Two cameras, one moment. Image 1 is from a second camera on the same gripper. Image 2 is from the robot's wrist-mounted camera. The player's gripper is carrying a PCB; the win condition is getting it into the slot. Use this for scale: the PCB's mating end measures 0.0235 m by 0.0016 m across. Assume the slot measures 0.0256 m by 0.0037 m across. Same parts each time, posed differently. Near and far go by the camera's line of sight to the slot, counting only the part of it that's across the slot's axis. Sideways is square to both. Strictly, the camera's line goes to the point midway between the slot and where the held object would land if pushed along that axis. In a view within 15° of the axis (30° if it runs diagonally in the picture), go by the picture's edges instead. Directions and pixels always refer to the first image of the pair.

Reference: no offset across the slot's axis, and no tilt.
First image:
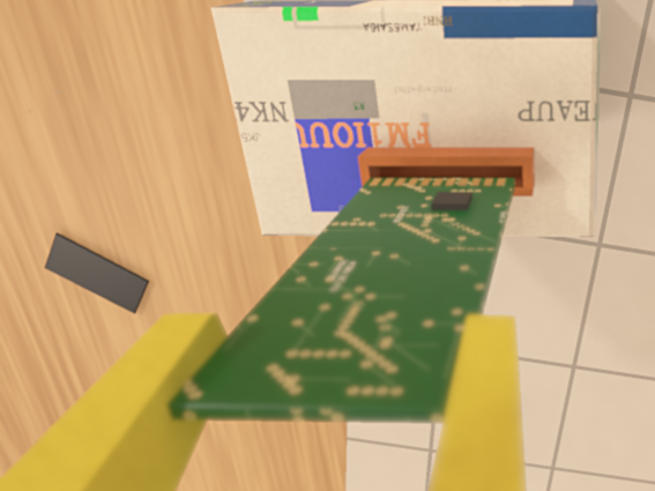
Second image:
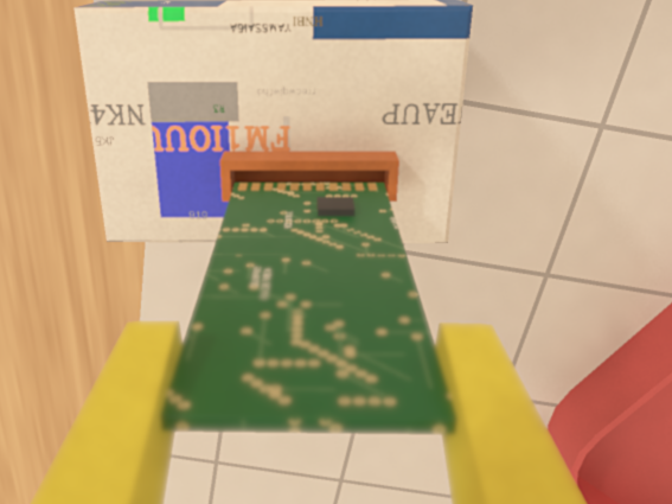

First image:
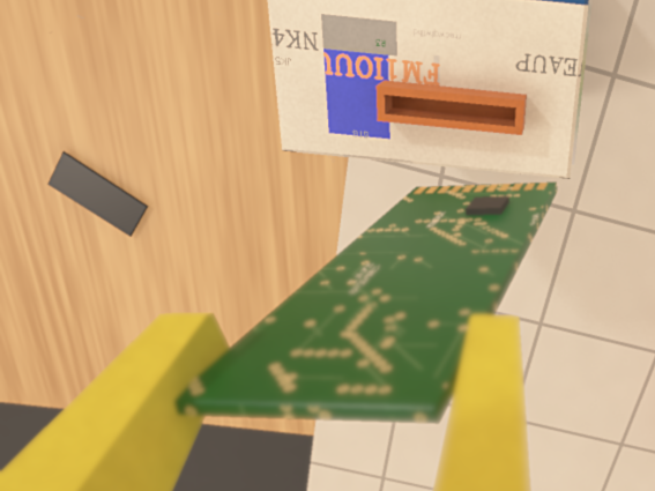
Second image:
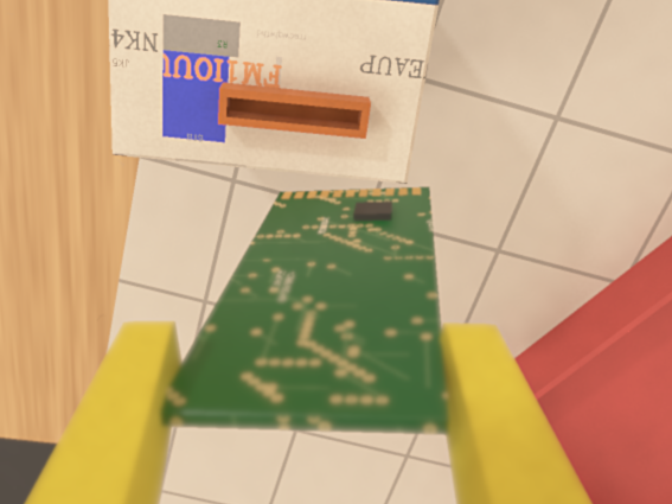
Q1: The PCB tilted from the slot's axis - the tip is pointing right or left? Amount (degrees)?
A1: 7° right
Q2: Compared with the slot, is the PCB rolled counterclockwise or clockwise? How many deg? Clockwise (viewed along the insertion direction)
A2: 10° counterclockwise
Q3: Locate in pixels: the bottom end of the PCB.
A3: (485, 188)
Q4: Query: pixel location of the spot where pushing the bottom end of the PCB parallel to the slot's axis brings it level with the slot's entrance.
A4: (502, 143)
